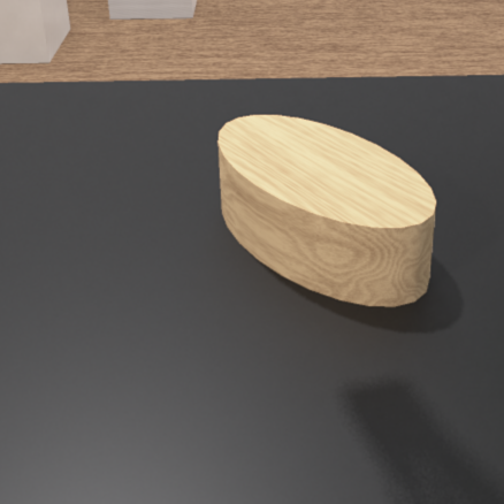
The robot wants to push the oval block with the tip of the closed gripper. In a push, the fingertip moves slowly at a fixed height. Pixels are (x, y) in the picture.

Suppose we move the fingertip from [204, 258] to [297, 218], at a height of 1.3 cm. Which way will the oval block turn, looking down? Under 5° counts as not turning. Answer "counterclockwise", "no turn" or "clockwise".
no turn
